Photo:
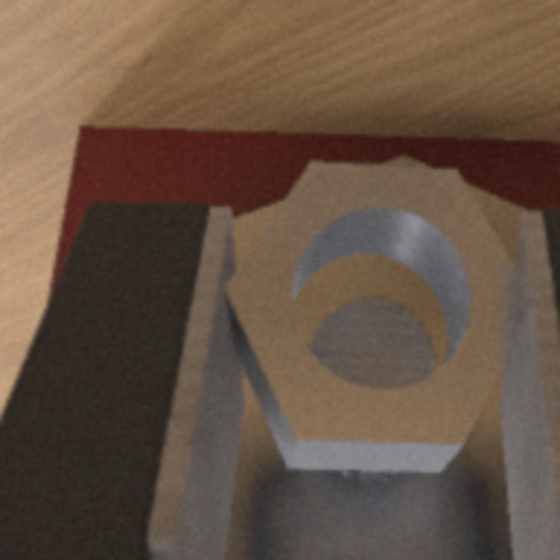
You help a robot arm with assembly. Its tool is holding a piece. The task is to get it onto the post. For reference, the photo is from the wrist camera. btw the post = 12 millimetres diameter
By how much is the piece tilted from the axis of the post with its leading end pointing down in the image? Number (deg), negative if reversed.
4

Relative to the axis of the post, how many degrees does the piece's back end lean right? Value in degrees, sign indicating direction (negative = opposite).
6

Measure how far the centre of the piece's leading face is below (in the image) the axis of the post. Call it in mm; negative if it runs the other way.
0.0
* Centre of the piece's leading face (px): [367, 334]
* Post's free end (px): [370, 363]
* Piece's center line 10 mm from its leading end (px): [382, 295]

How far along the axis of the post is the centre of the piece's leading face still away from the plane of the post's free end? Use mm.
Unclear when looking along the axis: about 8 to 20 mm. A side view would settle it.
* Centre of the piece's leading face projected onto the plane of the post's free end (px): [367, 363]
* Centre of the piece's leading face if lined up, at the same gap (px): [369, 335]
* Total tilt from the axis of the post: 8°
